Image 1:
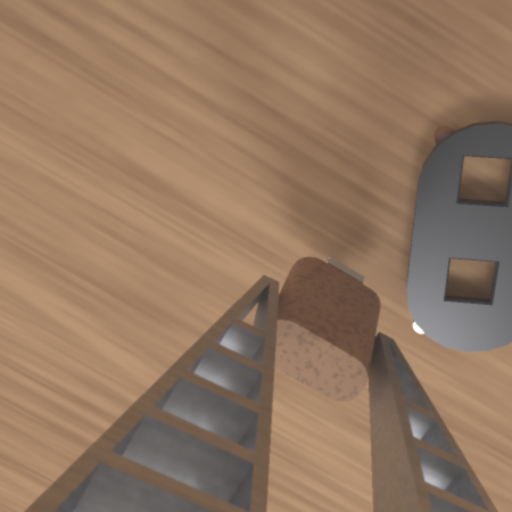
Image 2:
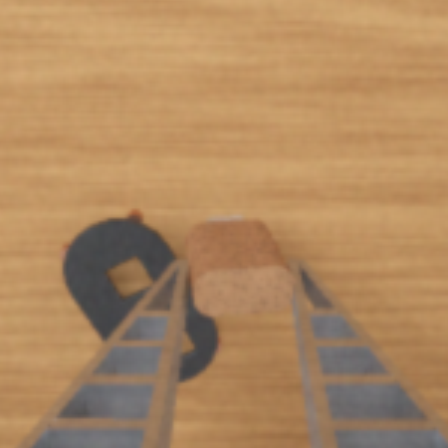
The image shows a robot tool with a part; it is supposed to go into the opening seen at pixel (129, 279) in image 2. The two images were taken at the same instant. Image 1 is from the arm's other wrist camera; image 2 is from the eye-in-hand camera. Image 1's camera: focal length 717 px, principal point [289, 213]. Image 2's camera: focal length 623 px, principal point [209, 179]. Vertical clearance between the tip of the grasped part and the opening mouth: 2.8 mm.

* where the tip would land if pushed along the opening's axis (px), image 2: [224, 227]
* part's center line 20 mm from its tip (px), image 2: [234, 260]
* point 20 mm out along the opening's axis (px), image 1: [481, 320]
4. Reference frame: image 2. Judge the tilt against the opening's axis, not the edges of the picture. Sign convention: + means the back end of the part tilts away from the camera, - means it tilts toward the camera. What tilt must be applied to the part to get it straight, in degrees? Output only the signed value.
+2.9
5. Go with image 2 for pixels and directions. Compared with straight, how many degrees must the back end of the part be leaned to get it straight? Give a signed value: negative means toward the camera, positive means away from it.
+2.9°
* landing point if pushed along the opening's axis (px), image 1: [338, 275]
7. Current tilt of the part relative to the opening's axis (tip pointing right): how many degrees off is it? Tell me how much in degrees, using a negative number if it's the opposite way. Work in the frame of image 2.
-4.4
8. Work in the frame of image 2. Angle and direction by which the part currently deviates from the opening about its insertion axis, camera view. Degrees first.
26.0° clockwise
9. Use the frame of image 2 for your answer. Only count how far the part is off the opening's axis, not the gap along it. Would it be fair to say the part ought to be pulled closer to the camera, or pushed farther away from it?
pushed
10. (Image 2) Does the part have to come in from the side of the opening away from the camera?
No
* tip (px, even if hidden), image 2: [225, 231]
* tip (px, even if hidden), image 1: [337, 280]
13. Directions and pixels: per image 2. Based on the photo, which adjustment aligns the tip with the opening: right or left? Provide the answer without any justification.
left
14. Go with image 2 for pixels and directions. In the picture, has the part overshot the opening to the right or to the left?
It has overshot to the right.
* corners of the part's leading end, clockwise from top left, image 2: [207, 217], [241, 215], [241, 245], [209, 248]
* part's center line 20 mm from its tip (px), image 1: [325, 318]
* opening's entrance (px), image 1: [471, 281]
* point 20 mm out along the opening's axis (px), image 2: [122, 315]
